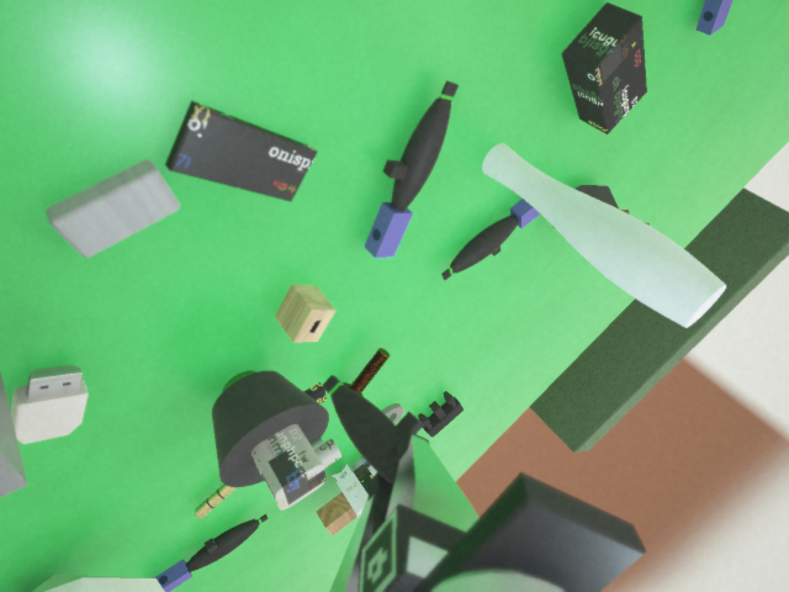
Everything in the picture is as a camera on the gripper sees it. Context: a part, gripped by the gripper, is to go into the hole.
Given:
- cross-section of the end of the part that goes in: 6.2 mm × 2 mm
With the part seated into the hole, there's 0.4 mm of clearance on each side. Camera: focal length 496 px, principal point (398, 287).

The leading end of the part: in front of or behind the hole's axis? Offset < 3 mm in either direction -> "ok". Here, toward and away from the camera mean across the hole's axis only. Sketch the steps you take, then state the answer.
Tip at (328, 380), hole at (315, 326)
Gap along the axis ≈ 28.9 mm
Pushed straight in, it lands at (290, 328)
Its miss has a component of 12.5 px toward the viewer
Scale that way ≈ 1.41 px/mm
Offset = 12.5 / 1.41 = 8.9 mm
Answer: in front
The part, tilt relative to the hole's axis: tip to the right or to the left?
left
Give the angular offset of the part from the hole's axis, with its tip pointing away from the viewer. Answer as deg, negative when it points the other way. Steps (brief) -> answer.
Tip at (328, 380)
30 mm back along its center line: (376, 437)
If it were straight, that would be at (373, 444)
The difference has a component of 3.3 px toward the viewer
At about 1.05 px/mm, that's 3.3 / 1.05 = 3.1 mm
Its back end leans asin(3.1 / 30) = 6° that way, so its tip points away from the viewer
Answer: 6
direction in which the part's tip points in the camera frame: [-0.62, -0.52, 0.59]
